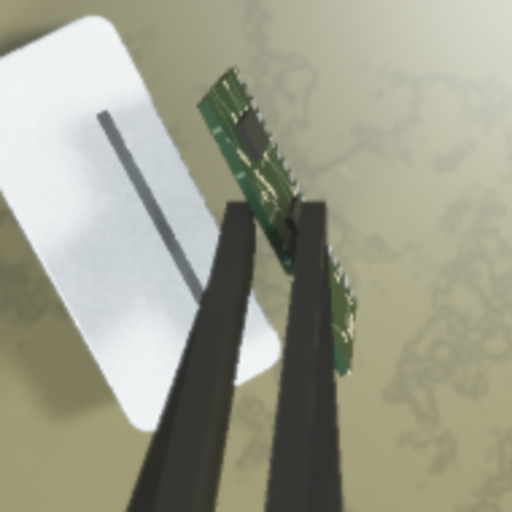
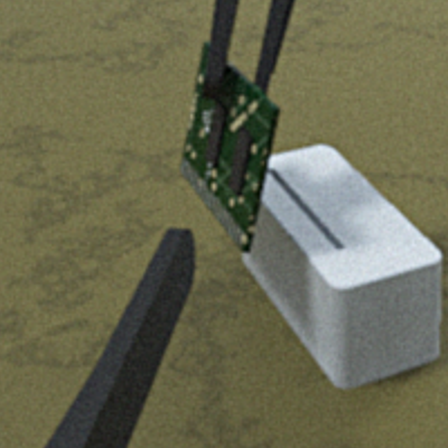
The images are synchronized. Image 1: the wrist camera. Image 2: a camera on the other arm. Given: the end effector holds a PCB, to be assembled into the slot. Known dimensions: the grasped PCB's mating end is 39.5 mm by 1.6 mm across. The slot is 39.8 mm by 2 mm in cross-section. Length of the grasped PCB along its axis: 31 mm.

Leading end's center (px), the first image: [293, 186]
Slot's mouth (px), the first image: [165, 231]
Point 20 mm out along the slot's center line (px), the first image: [177, 250]
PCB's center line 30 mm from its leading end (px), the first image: [276, 240]
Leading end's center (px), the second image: [212, 210]
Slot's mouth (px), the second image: [303, 206]
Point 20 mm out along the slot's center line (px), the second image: [299, 124]
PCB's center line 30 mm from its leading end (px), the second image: [238, 76]
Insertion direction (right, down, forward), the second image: [-0.03, 0.86, 0.50]
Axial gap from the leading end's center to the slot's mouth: 3.0 mm
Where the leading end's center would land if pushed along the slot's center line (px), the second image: [213, 222]
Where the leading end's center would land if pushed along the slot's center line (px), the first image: [289, 184]

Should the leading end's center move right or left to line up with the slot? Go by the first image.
Left

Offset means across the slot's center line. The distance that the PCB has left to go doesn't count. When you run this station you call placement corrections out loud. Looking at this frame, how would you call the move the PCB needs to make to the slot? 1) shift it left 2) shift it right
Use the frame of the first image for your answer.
1

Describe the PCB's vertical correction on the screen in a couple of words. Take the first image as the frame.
Move it down

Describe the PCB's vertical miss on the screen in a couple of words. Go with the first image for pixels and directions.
Too far up

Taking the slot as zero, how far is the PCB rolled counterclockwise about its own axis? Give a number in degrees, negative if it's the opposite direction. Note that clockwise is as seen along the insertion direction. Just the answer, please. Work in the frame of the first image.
0

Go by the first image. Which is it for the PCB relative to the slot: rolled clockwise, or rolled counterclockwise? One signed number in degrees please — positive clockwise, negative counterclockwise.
0

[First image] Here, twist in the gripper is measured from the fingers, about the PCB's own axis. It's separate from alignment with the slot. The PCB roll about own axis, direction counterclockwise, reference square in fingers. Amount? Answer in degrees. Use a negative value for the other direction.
+26

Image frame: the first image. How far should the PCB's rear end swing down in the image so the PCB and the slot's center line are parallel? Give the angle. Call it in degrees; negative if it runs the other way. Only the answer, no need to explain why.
-8

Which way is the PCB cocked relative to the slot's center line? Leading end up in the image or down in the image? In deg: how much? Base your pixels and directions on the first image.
Up, 8°

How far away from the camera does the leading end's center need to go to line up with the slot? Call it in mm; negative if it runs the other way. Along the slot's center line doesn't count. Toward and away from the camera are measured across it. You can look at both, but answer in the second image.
+4.0

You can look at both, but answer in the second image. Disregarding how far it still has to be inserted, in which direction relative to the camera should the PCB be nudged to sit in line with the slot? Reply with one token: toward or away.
away
